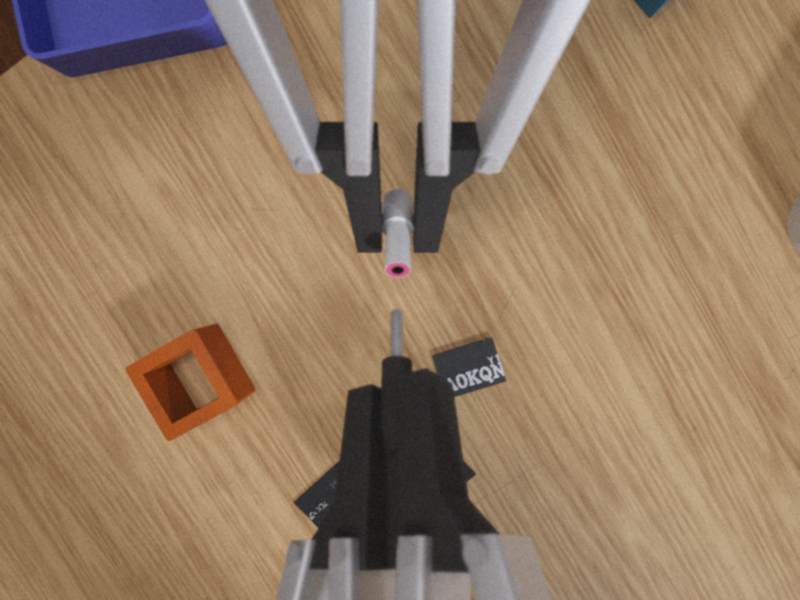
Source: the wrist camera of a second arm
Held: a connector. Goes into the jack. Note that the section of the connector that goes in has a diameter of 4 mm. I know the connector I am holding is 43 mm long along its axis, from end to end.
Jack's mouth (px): [397, 270]
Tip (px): [396, 311]
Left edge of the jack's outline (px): [391, 270]
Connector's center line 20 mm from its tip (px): [396, 368]
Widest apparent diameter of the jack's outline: 13 px
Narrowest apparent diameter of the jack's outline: 8 px
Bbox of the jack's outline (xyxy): [391, 266, 404, 274]
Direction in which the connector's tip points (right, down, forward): [0.00, -0.82, 0.57]
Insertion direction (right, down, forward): [0.00, -0.84, 0.55]
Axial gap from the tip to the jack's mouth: 16 mm
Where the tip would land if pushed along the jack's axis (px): [396, 272]
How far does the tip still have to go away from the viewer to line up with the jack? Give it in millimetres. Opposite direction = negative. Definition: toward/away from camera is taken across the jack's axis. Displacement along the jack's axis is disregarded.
-1
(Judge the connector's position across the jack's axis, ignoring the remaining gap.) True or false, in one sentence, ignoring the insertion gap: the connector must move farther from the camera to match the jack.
False, it must not move farther from the camera.
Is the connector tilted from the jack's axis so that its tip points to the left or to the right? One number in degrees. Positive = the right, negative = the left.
-0.2
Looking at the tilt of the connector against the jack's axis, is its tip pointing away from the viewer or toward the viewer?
Away
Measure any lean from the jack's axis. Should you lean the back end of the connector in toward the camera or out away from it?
away
